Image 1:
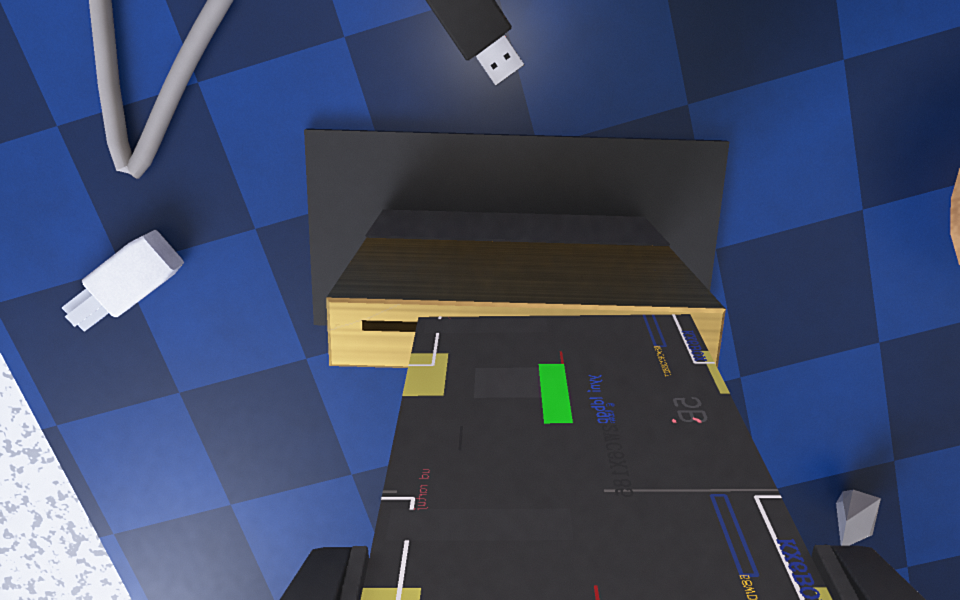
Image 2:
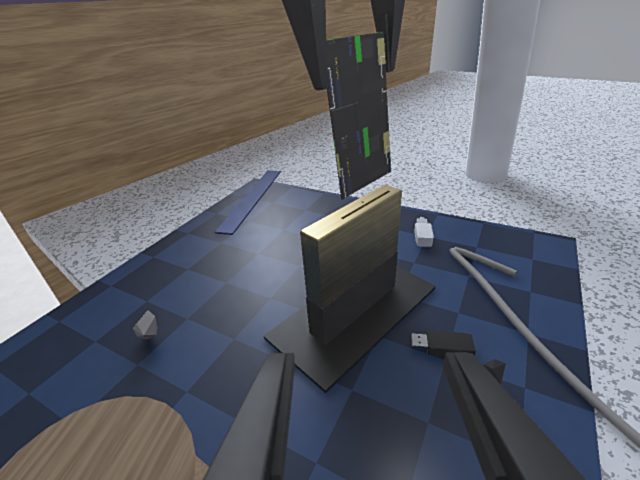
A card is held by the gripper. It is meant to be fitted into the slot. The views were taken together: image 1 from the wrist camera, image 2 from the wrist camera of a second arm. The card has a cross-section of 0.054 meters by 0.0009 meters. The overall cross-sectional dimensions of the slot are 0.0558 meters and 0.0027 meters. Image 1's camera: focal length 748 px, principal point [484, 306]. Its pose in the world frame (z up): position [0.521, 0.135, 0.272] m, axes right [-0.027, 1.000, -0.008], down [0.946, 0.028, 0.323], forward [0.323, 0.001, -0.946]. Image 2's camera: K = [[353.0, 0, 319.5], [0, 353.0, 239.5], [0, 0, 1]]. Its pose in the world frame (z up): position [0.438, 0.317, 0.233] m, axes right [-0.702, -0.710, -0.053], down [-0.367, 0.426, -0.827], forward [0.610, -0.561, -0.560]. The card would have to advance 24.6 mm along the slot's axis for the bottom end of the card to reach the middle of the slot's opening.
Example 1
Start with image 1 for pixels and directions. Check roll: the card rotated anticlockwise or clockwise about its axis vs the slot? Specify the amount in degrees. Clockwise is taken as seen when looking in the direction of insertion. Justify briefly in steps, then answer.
Across its tip, its midline runs from [425, 318] to [682, 315]
Matched to the slot, that would run from [425, 313] to [682, 320]
So it's rolled about 3° anticlockwise
=> Anticlockwise, 3 degrees
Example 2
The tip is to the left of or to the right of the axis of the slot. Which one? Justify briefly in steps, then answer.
Tip at [553, 317], slot at [480, 328]
Gap along the axis ≈ 24.6 mm
Pushed straight in, it lands at [545, 281]
Its miss has a component of 68.9 px to the right
Scale that way ≈ 4.29 px/mm
Offset = 68.9 / 4.29 = 16.1 mm
=> Right
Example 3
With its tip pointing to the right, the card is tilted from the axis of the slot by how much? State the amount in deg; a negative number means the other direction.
1
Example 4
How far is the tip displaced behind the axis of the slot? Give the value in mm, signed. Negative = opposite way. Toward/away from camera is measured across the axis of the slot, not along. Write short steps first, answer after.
Image 1: tip at [553, 317], slot at [480, 328]
Image 2: tip at [367, 184], slot at [366, 204]
Let g be the gap along the axis, d the offset away from image 1's camera, and s the offset to the right in image 1
s ≈ 16.0 mm
In image 1 it looks -2.9 mm out along the axis: 0.35 g + 0.93 d - 0.12 s = -2.9
In image 2 it looks 12.5 mm out along the axis: 0.88 g + 0.25 d - 0.41 s = 12.5
Solving: g = 24.6 mm, d = -10.3 mm
=> -10.3
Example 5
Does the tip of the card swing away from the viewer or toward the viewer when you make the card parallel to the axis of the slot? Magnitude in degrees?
Away, 8 degrees
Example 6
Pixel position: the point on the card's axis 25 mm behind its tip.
[563, 385]
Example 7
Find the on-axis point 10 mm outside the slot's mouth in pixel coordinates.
[479, 344]
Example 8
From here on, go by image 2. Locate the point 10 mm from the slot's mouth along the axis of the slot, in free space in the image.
[367, 191]
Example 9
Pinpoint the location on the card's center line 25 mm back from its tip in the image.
[364, 147]
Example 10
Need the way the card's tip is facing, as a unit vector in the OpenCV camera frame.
[0.15, 0.87, 0.47]
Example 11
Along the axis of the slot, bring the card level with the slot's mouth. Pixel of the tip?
[367, 217]
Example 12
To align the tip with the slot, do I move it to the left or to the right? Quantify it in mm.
Left, 0.4 mm
